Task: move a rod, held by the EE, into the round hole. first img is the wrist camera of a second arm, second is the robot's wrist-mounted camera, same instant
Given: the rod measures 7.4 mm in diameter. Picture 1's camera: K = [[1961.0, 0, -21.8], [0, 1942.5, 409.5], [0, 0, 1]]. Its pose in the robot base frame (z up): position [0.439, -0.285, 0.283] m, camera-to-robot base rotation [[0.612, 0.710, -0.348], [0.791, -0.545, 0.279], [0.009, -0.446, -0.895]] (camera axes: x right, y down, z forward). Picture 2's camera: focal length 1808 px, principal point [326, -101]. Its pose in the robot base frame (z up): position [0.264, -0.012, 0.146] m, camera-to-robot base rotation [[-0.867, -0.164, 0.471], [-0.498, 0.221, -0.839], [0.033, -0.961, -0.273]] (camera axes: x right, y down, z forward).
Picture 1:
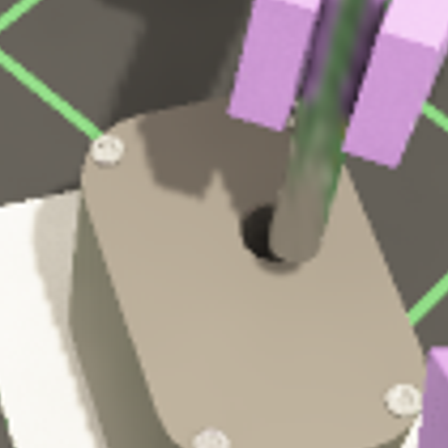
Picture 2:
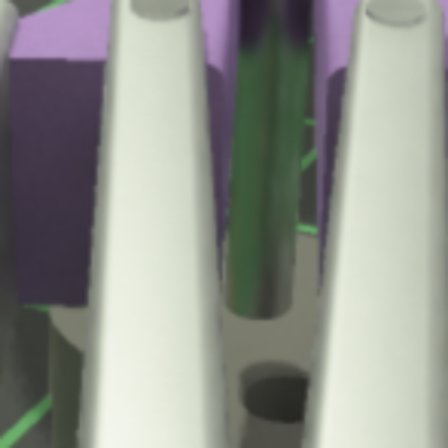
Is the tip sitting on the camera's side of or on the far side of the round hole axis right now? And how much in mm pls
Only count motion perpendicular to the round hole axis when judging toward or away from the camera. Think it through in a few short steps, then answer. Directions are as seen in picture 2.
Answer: Picture 2: tip at [258, 301], round hole at [287, 395]
Picture 1: tip at [295, 241], round hole at [275, 231]
Let g be the gap along the axis, d the offset away from picture 2's camera, and s the offset to the right in picture 2
s ≈ -3.4 mm
In picture 2 it looks 9.6 mm out along the axis: 0.86 g + 0.52 d + 0.01 s = 9.6
In picture 1 it looks -0.7 mm out along the axis: 0.54 g - 0.84 d + 0.07 s = -0.7
Solving: g = 7.8 mm, d = 5.6 mm
Final answer: 5.6 mm to the far side
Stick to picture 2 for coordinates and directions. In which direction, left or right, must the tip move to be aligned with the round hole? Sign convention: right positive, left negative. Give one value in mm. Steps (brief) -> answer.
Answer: Tip at [258, 301], round hole at [287, 395]
Gap along the axis ≈ 7.9 mm
Pushed straight in, it lands at [256, 366]
Its miss has a component of 31.9 px left
Scale that way ≈ 9.33 px/mm
Offset = 31.9 / 9.33 = 3.4 mm
Final answer: 3.4
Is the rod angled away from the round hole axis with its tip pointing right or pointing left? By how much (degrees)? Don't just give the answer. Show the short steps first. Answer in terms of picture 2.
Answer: Tip at [258, 301]
30 mm back along its center line: [273, 46]
If it were straight, that would be at [264, 39]
The difference has a component of 9.1 px right
At about 9.76 px/mm, that's 9.1 / 9.76 = 0.9 mm
Its back end leans asin(0.9 / 30) = 2° that way, so its tip points left
Final answer: 2 deg left
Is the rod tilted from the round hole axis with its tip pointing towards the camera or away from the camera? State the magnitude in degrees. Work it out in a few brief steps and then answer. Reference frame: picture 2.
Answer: If it were straight, the rod would be seen about 62° from end-on
It's seen about 58° from end-on
Its back end leans 62 - 58 = 4° towards the camera, so its tip points away from the camera
Final answer: 4 deg away
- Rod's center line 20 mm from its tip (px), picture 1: [316, 153]
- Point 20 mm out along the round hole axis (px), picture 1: [297, 153]
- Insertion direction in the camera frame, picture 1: [-0.01, 0.45, 0.90]
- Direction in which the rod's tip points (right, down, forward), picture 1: [0.00, 0.50, 0.86]
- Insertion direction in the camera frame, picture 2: [-0.03, 0.96, 0.27]
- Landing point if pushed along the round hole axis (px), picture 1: [286, 270]
